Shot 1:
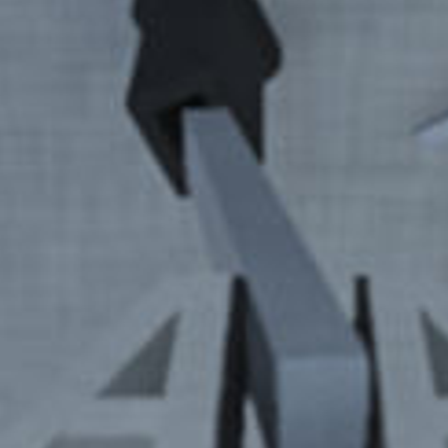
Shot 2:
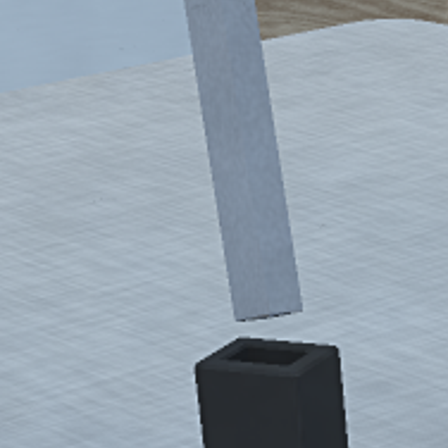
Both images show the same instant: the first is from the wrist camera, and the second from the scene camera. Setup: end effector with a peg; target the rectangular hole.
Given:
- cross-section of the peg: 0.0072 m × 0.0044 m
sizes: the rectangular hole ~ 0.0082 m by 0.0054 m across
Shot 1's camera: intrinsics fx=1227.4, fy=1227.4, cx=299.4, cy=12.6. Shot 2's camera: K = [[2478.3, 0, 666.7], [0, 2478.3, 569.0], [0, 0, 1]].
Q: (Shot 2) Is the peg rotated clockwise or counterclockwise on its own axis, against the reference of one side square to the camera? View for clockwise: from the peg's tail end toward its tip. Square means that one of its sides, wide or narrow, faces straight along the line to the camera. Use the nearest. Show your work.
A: Across its tip, its midline runs from x=252, y=318 to x=285, y=315
Square to the camera, that would run from x=249, y=319 to x=288, y=314
So it's rolled about 34° counterclockwise
Answer: Counterclockwise

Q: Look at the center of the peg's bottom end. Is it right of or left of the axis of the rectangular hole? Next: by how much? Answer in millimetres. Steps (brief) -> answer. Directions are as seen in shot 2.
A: Tip at x=269, y=317, rectangular hole at x=266, y=354
Gap along the axis ≈ 3.8 mm
Pushed straight in, it lands at x=272, y=349
Its miss has a component of 6.2 px right
Scale that way ≈ 9.07 px/mm
Offset = 6.2 / 9.07 = 0.7 mm
Answer: 0.7 mm right

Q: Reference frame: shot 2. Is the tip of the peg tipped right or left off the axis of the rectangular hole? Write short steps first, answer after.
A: Tip at x=269, y=317
30 mm back along its center line: x=226, y=46
If it were straight, that would be at x=240, y=46
The difference has a component of 14.4 px left
At about 9.35 px/mm, that's 14.4 / 9.35 = 1.5 mm
Its tail end leans asin(1.5 / 30) = 3° that way, so its tip points right
Answer: Right

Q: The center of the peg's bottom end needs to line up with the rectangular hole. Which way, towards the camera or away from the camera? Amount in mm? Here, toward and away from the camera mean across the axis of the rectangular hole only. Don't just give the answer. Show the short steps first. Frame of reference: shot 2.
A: Shot 2: tip at x=269, y=317, rectangular hole at x=266, y=354
Shot 1: tip at x=206, y=144, rectangular hole at x=194, y=135
Let g be the gap along the axis, d the offset away from shot 2's camera, and s the offset to the right in shot 2
s ≈ 0.7 mm
In shot 2 it looks 4.1 mm out along the axis: 0.95 g + 0.31 d = 4.1
In shot 1 it looks 0.8 mm out along the axis: 0.49 g - 0.79 d + 0.38 s = 0.8
Solving: g = 3.8 mm, d = 1.7 mm
Answer: 1.7 mm towards

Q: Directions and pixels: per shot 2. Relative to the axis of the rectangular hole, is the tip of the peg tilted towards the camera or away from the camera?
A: Towards

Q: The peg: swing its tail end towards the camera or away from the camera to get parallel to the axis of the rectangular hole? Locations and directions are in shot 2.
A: Towards

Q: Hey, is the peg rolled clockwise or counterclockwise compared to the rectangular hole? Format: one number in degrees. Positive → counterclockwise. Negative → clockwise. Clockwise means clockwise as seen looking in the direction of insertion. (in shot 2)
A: -25

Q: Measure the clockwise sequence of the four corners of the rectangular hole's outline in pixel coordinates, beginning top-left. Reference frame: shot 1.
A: x=153, y=113, x=200, y=94, x=234, y=156, x=189, y=175

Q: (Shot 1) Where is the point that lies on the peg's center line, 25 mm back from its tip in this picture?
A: x=232, y=205

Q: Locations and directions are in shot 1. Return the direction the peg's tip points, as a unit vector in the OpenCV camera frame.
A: [-0.16, -0.10, 0.98]

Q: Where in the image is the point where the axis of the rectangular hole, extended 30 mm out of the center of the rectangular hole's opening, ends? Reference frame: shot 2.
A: x=238, y=85

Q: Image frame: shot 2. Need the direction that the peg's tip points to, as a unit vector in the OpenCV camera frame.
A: [0.14, 0.99, 0.08]

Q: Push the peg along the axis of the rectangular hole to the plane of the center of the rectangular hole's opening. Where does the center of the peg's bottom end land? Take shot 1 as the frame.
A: x=208, y=126
